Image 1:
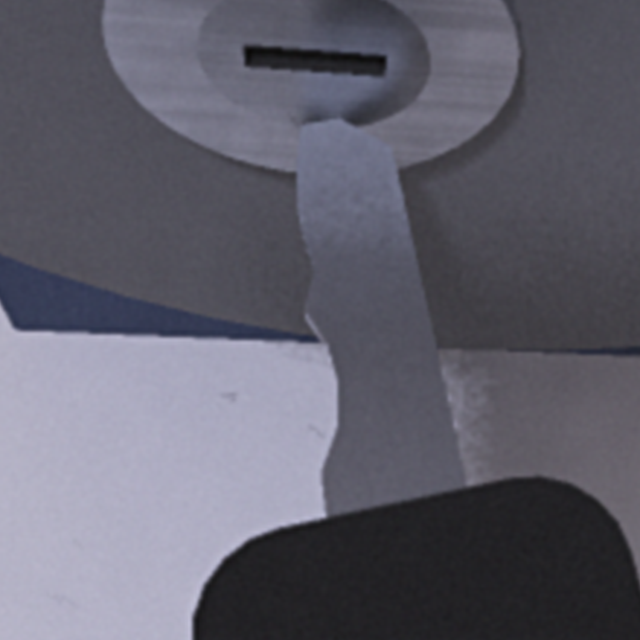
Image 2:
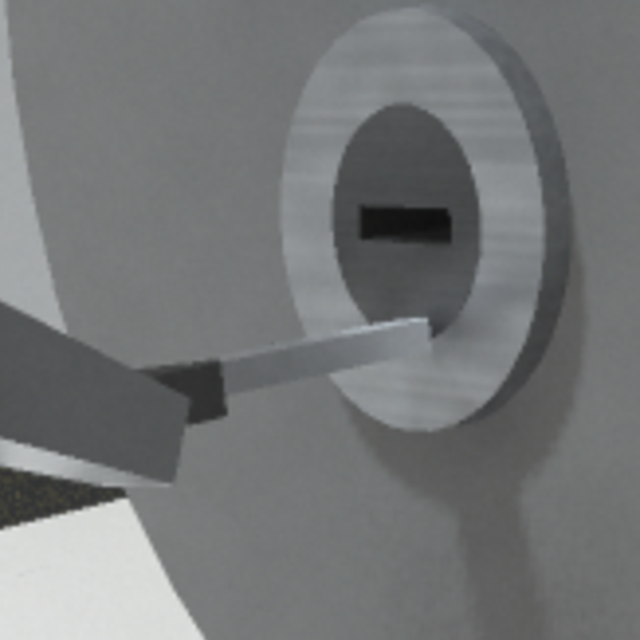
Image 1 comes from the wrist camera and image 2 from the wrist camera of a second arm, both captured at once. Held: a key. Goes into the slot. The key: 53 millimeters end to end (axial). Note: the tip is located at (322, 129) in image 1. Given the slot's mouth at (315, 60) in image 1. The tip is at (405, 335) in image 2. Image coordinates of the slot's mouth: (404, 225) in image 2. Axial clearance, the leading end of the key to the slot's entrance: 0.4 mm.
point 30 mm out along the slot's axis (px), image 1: (290, 513)
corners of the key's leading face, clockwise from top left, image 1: (301, 125), (339, 118), (342, 134), (305, 141)
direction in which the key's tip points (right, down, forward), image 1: [-0.22, -0.90, 0.37]
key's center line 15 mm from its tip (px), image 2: (250, 368)
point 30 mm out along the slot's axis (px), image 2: (6, 281)
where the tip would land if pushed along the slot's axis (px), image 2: (411, 334)
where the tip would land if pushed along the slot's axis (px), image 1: (322, 124)
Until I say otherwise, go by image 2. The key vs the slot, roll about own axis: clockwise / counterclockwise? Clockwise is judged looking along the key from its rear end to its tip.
counterclockwise
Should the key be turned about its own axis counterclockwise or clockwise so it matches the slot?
clockwise
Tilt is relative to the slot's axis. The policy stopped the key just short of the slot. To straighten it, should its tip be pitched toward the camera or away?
Its tip should be pitched toward the camera.
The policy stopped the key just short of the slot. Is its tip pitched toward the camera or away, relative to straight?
Its tip is pitched away from the camera.
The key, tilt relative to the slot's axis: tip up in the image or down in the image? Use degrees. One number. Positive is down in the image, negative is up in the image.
-1
